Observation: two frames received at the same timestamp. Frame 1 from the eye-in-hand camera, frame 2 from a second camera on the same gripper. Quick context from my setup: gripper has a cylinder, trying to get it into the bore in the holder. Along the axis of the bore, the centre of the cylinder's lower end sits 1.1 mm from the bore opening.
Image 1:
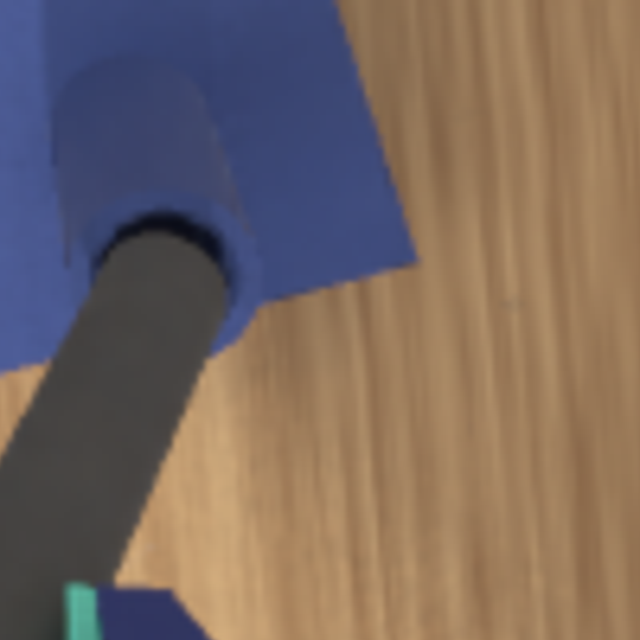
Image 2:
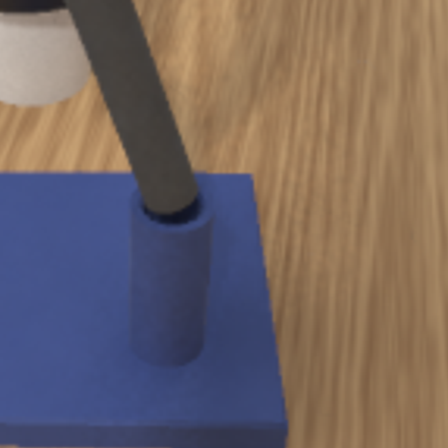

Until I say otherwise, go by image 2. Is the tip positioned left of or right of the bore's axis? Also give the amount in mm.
0 mm
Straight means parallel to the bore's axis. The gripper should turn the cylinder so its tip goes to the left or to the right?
So the tip goes to the left.
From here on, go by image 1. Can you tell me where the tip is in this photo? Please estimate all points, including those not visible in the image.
(166, 286)
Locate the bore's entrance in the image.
(164, 278)
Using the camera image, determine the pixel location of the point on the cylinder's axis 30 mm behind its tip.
(31, 568)
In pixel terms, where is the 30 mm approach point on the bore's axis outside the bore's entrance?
(223, 533)
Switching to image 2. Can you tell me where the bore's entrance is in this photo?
(172, 203)
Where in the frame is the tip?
(172, 197)
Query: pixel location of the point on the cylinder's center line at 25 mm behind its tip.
(115, 44)
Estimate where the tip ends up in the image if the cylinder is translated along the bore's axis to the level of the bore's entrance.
(172, 203)
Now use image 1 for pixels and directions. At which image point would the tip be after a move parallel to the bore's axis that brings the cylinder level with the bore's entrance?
(164, 279)
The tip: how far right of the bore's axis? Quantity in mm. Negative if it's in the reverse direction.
0
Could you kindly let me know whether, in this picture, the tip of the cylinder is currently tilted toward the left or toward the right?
The tip is tilted toward the right.
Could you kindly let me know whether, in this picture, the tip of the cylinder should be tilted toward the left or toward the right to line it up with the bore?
The tip should be tilted toward the left.
